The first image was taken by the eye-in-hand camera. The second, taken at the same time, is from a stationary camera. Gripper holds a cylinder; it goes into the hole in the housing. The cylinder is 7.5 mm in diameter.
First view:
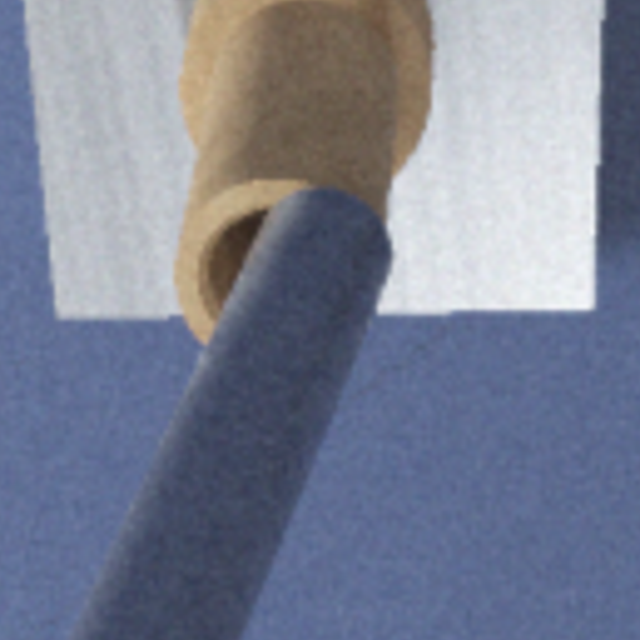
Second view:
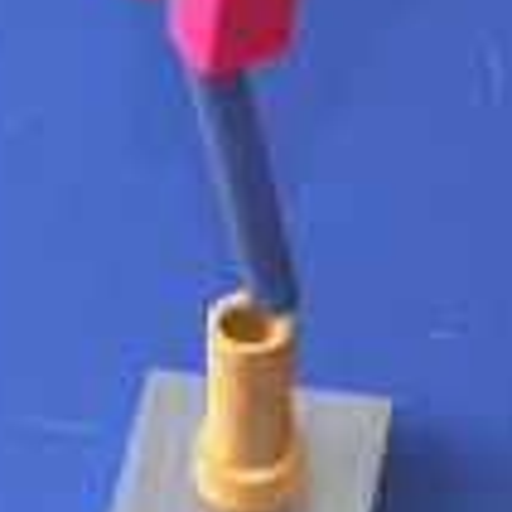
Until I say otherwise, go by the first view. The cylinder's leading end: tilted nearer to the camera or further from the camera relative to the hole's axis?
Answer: nearer
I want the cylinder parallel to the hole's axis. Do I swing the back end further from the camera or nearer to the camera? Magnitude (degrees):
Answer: nearer, 5°
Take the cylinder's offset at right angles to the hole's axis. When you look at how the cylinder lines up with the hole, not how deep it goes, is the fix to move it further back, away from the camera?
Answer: Yes
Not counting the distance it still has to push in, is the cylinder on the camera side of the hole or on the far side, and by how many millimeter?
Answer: On the camera side, 3.3 mm.
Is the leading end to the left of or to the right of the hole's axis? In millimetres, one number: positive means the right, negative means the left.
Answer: +2.5
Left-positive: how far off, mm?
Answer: -2.5 mm
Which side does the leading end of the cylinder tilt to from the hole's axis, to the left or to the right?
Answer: right
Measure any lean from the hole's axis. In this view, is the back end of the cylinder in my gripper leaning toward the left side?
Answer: Yes
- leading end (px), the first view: (326, 250)
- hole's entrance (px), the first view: (277, 279)
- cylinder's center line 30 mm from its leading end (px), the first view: (184, 574)
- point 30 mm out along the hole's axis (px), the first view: (233, 575)
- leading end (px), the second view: (274, 299)
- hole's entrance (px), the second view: (249, 322)
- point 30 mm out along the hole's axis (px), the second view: (249, 162)
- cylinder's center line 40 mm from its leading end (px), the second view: (221, 91)
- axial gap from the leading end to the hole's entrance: 2.2 mm
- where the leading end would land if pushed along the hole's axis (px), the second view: (274, 310)
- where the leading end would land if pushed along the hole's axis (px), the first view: (328, 231)
